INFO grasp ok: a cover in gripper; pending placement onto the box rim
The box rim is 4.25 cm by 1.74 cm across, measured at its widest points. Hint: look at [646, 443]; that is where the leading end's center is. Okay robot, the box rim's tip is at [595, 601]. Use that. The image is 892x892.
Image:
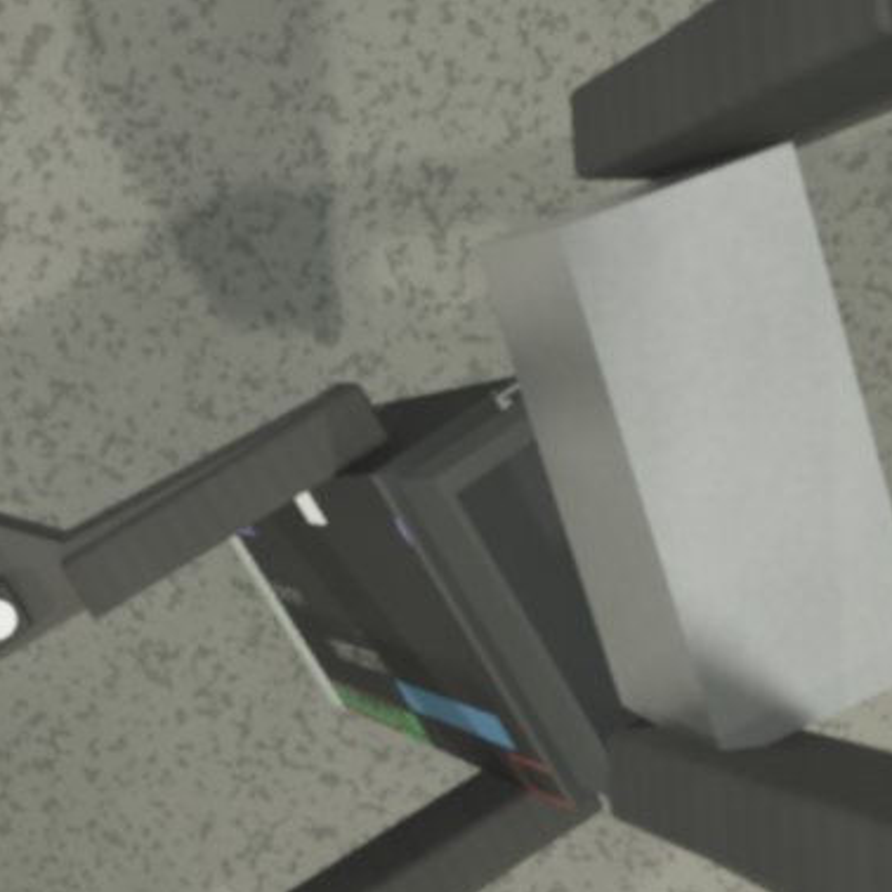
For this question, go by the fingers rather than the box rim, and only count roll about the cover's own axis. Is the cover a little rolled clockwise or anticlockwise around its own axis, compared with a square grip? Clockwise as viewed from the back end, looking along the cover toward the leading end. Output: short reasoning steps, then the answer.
Across its leading end, its midline runs from [574, 208] to [714, 662]
Square in the fingers, that would run from [644, 195] to [648, 680]
So it's rolled about 18° anticlockwise
=> anticlockwise

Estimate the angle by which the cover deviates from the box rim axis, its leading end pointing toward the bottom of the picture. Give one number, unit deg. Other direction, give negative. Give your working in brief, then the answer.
Leading end at [646, 443]
20 mm back along its center line: [755, 460]
If it were straight, that would be at [770, 433]
The difference has a component of 27.1 px toward the bottom of the picture
At about 12.37 px/mm, that's 27.1 / 12.37 = 2.2 mm
Its back end leans asin(2.2 / 20) = 6° that way, so its leading end points toward the top of the picture
=> -6

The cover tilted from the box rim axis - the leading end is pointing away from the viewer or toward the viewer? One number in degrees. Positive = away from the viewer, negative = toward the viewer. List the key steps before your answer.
Leading end at [646, 443]
20 mm back along its center line: [755, 460]
If it were straight, that would be at [770, 433]
The difference has a component of 13.2 px toward the viewer
At about 10.75 px/mm, that's 13.2 / 10.75 = 1.2 mm
Its back end leans asin(1.2 / 20) = 3° that way, so its leading end points away from the viewer
=> 3

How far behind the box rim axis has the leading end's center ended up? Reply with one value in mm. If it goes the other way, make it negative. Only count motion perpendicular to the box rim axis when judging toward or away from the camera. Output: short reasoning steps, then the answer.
Leading end at [646, 443], box rim at [595, 601]
Gap along the axis ≈ 19.4 mm
Pushed straight on, it lands at [555, 450]
Its miss has a component of 45.2 px toward the viewer
Scale that way ≈ 8.39 px/mm
Offset = 45.2 / 8.39 = 5.4 mm
=> -5.4

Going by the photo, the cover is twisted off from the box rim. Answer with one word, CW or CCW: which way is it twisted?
CW

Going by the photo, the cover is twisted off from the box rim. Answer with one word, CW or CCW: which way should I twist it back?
CCW
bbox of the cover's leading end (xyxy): [472, 172, 805, 703]
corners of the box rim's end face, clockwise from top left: [434, 478], [561, 392], [745, 716], [628, 806]
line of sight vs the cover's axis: 26°
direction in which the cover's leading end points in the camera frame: [-0.23, -0.13, 0.97]
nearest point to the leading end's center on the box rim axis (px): [690, 615]
